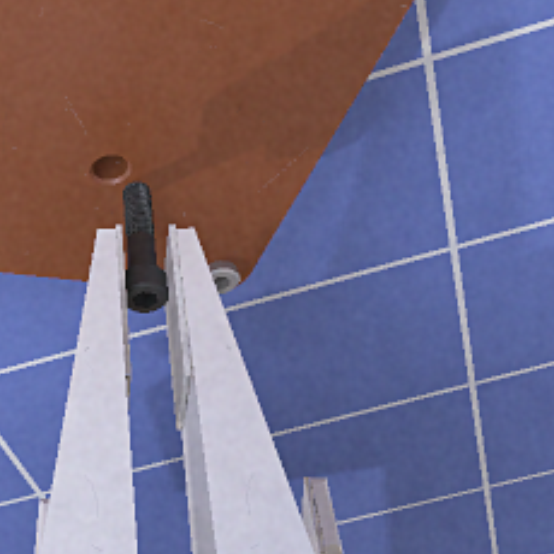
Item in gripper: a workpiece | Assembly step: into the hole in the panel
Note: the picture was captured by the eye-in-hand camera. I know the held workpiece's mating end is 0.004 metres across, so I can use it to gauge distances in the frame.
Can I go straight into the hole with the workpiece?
Not yet. Tilt the workpiece's rear end 4° right, pivoting on its tip. Shift the workpiece 3 mm left and 5 mm towards the camera. Then slide it straight in.
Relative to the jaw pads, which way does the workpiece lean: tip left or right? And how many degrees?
0°
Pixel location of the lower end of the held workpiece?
(136, 190)
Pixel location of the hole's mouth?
(110, 169)
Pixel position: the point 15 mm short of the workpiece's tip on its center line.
(143, 273)
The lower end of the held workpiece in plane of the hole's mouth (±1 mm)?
yes
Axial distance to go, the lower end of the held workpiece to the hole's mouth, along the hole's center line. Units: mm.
0 mm
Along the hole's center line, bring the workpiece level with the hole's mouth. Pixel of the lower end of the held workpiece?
(136, 189)
